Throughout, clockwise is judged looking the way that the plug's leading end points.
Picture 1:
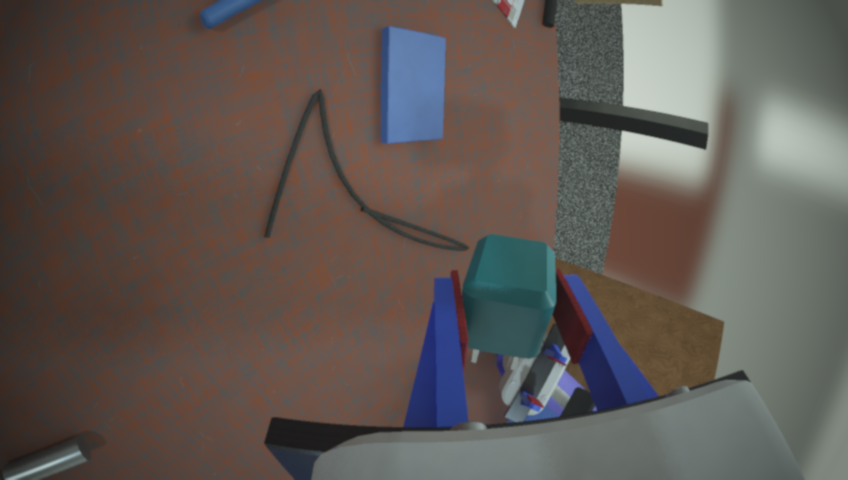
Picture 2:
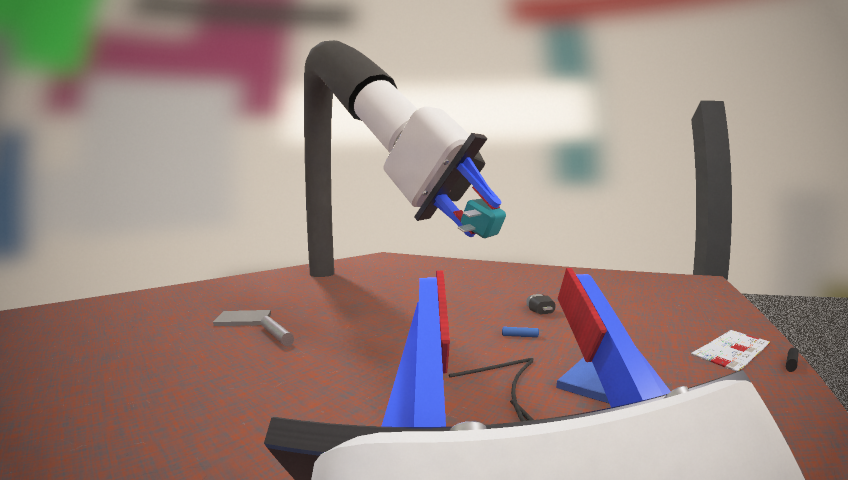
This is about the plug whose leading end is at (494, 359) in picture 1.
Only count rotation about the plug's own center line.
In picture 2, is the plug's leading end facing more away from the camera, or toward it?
toward
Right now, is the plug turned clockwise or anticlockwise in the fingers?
clockwise
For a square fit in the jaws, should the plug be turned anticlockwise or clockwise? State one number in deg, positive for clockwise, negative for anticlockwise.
-18
